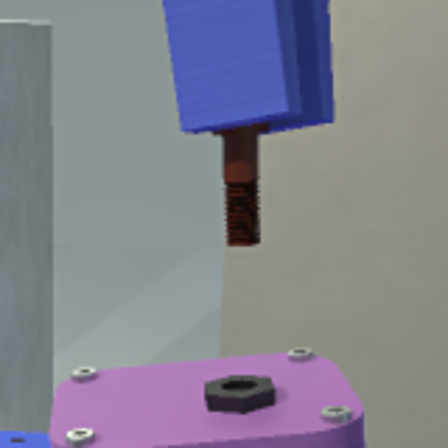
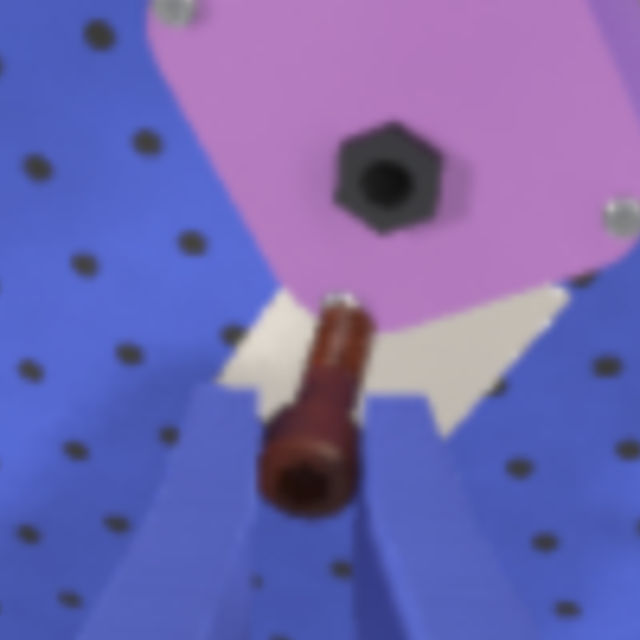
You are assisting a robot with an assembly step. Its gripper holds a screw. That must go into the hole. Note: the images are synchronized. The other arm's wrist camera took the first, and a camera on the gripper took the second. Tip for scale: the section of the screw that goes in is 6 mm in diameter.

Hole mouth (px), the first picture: [239, 385]
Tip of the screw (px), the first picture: [243, 243]
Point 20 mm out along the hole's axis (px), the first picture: [231, 271]
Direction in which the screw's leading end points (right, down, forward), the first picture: [0.06, 0.94, 0.33]
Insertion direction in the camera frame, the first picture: [0.10, 0.94, 0.32]
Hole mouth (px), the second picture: [386, 185]
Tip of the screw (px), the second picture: [347, 325]
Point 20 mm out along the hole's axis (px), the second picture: [357, 280]
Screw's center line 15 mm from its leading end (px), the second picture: [320, 421]
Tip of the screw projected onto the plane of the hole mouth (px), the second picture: [384, 203]
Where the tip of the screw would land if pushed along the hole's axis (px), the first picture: [251, 386]
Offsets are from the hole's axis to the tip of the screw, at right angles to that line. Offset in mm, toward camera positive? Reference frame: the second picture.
-2.3 mm
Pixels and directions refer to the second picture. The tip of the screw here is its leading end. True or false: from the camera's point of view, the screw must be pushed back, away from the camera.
False
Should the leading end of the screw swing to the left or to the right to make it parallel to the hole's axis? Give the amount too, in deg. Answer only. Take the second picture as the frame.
1 degree right
